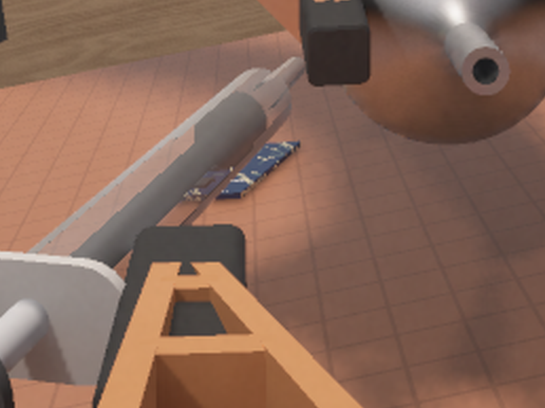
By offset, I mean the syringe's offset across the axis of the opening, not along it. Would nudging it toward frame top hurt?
Yes

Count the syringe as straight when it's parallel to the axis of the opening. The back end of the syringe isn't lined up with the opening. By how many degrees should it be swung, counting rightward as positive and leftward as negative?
+16°

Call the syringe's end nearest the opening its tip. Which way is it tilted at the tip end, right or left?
right

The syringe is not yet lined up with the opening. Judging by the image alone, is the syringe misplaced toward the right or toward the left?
Toward the left

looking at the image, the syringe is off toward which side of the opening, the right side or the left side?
the left side

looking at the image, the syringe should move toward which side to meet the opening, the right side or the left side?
the right side
